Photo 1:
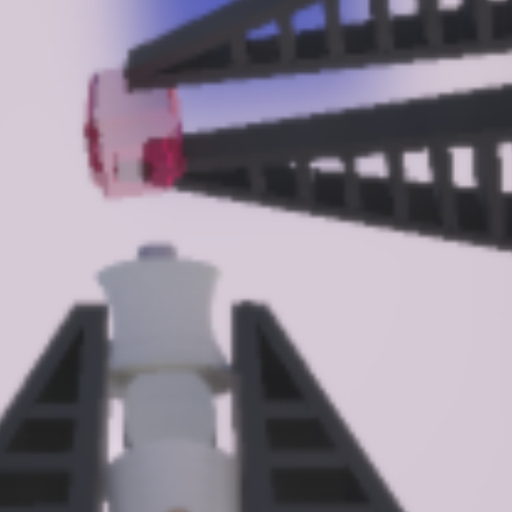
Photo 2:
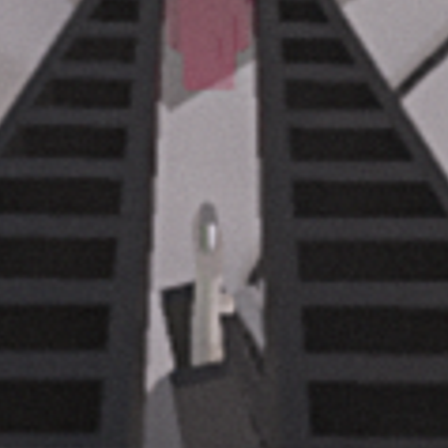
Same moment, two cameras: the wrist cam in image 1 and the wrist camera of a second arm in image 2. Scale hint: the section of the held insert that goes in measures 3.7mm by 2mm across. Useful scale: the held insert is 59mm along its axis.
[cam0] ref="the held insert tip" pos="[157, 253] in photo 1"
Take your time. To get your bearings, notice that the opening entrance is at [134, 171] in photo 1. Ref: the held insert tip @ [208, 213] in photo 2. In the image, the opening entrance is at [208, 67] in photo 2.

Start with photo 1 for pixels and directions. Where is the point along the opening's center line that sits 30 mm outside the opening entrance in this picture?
[132, 298]

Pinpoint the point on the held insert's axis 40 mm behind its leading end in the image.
[174, 499]

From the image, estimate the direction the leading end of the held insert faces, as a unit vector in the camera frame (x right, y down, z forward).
[-0.04, -0.41, 0.91]

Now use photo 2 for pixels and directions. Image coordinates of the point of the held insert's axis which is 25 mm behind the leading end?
[206, 347]

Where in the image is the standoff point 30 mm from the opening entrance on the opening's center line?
[207, 248]

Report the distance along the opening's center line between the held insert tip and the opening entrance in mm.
21.0 mm

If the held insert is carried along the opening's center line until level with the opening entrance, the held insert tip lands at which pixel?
[209, 81]

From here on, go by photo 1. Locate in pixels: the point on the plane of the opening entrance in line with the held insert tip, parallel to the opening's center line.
[155, 169]

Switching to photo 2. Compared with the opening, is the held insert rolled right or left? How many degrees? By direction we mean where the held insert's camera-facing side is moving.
Unclear from this view: probably between 18° left and 15° right. I'd look again from closer, or from another side.

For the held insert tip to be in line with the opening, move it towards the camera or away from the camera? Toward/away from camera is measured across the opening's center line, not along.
away

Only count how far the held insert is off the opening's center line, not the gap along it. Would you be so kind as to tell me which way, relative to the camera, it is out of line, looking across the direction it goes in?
Toward the camera

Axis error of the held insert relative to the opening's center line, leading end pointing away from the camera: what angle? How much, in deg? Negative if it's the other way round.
1

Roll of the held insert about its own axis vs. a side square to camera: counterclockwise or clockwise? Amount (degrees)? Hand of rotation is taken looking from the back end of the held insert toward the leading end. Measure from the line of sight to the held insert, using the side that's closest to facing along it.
Can't tell exactly from this view: probably between 18° clockwise and 21° counterclockwise. I'd look again from closer, or from another side.

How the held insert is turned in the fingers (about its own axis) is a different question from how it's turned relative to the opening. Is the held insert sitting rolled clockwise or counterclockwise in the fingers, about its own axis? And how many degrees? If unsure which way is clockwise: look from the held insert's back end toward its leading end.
Hard to tell from this view: somewhere between 5° clockwise and 28° counterclockwise. A closer look or another angle would help.

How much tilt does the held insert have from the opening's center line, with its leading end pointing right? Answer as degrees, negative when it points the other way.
0

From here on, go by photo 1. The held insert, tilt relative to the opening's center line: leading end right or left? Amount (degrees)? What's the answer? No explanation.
left, 1°

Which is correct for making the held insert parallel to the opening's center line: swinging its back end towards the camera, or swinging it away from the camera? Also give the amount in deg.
away, 1°

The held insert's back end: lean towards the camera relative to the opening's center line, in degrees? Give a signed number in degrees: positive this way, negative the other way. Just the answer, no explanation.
1
